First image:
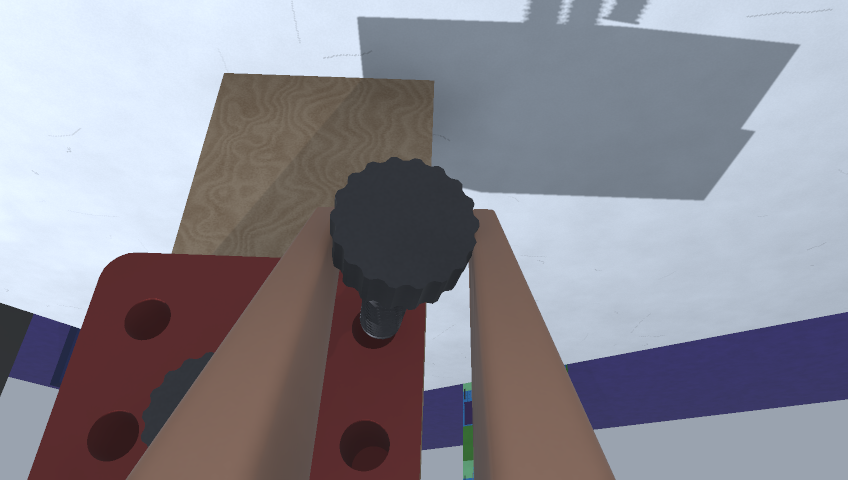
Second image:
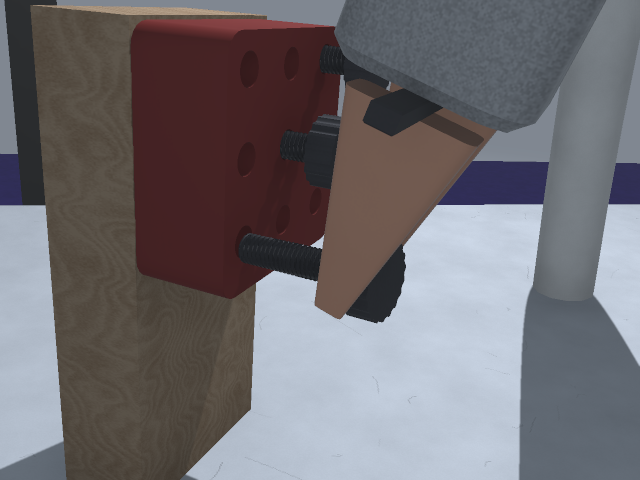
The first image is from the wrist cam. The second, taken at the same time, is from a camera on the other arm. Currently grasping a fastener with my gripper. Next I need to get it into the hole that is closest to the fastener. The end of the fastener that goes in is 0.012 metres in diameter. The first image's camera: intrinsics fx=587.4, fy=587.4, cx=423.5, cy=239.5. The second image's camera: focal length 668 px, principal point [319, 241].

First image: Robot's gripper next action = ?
Swing the fastener's back end 7° left and 5° to the far side, pivoting on its tip. Move the fastener 2.0 mm left and 1.0 mm to the near side. Then push it straight in.
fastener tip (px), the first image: [380, 319]
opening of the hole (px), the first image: [374, 327]
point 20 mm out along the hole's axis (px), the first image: [369, 297]
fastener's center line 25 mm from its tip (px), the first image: [389, 286]
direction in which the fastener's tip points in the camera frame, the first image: [-0.15, 0.44, 0.88]
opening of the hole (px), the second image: [243, 241]
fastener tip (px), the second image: [247, 247]
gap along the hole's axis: 2.7 mm
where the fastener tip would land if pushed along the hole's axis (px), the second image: [241, 246]
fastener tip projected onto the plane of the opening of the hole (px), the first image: [381, 323]

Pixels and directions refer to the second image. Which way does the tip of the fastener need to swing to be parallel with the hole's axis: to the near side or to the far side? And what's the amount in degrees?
near side, 9°

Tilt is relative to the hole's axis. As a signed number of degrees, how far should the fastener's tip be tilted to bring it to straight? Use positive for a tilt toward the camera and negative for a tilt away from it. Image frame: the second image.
+9°
